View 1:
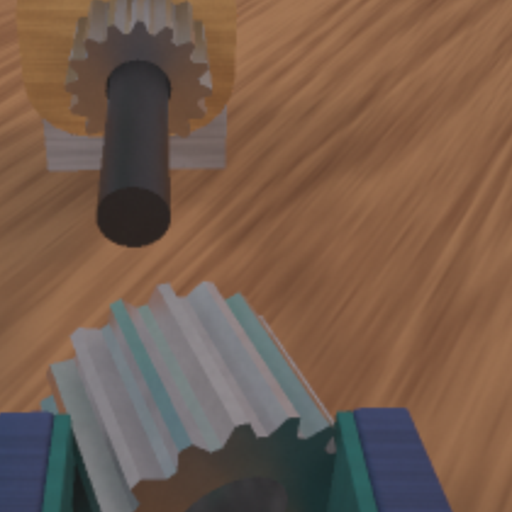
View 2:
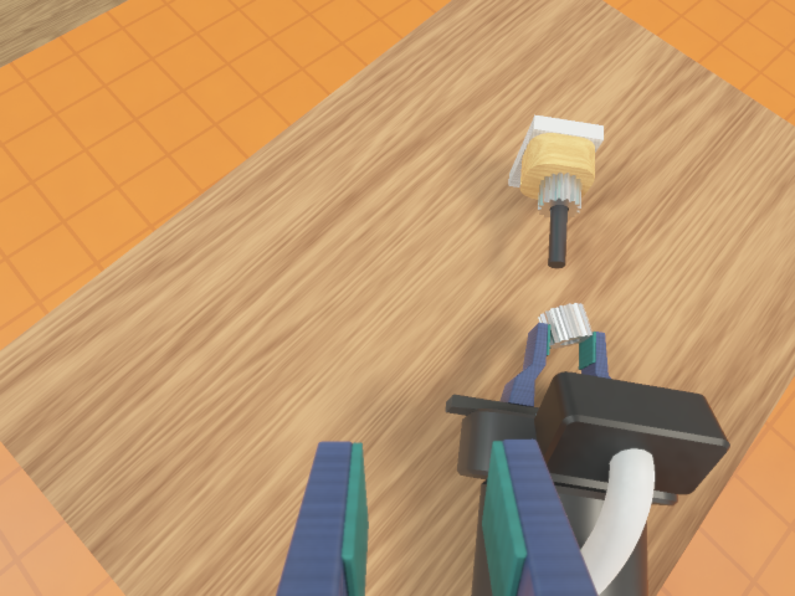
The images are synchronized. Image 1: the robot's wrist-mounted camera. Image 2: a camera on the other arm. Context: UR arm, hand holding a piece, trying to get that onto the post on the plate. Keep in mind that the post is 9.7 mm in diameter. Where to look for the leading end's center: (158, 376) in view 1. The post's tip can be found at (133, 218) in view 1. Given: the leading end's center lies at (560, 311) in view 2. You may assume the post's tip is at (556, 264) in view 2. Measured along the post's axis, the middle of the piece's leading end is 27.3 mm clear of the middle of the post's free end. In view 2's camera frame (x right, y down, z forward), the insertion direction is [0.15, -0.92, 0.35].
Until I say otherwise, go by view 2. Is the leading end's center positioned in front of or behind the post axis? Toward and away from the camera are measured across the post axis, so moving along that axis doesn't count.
Behind
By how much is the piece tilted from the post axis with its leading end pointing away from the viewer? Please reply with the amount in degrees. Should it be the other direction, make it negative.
-7
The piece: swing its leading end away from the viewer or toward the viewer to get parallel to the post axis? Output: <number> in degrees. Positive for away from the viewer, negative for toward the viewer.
7
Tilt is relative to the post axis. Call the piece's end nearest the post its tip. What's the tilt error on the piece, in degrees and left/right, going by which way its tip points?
19° left
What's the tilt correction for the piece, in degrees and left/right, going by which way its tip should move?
19° right
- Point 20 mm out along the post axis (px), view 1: (129, 326)
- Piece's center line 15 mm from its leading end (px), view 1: (217, 498)
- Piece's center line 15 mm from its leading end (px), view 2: (569, 337)
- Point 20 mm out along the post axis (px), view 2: (555, 298)
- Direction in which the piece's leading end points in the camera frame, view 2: [-0.20, -0.92, 0.33]
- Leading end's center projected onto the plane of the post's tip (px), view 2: (562, 265)
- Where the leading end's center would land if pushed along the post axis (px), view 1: (157, 217)
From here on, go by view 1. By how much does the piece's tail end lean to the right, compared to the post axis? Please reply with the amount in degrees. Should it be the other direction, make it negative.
20
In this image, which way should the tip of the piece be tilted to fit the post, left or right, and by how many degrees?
Right, 20 degrees
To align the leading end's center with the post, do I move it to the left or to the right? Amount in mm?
Left, 3.1 mm
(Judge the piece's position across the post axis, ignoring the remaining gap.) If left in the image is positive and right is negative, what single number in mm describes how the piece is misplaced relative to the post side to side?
-3.1 mm
